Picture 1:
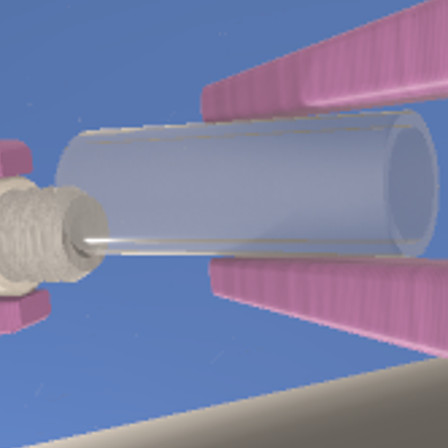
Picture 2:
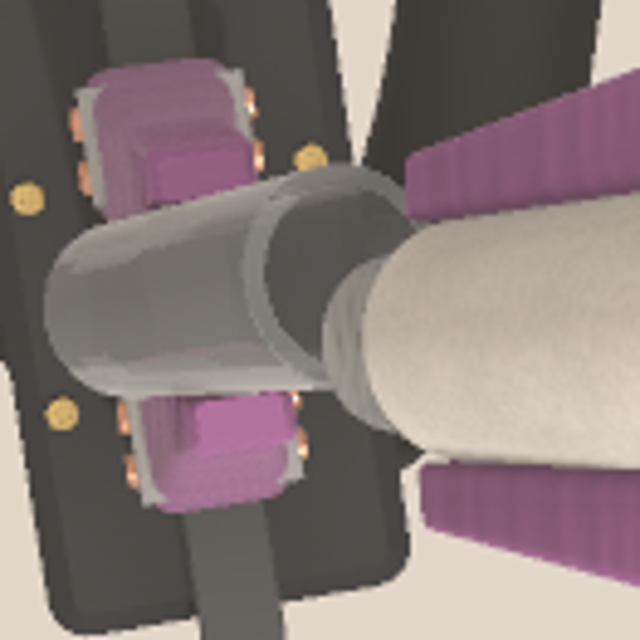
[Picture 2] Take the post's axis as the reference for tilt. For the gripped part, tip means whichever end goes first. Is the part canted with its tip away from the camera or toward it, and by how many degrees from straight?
Tip toward the camera, 2°
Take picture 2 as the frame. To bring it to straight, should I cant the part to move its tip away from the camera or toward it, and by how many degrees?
Tip away from the camera, 2°
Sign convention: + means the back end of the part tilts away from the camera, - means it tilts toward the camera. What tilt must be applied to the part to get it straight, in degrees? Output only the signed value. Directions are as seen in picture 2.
-2
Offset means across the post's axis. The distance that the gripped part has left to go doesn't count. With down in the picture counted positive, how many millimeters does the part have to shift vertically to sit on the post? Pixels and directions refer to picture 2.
6.2 mm
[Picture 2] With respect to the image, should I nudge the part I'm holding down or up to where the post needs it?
down
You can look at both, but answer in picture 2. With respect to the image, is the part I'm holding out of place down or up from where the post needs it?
up
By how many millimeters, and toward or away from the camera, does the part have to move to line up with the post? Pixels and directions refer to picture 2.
2.6 mm away from the camera.
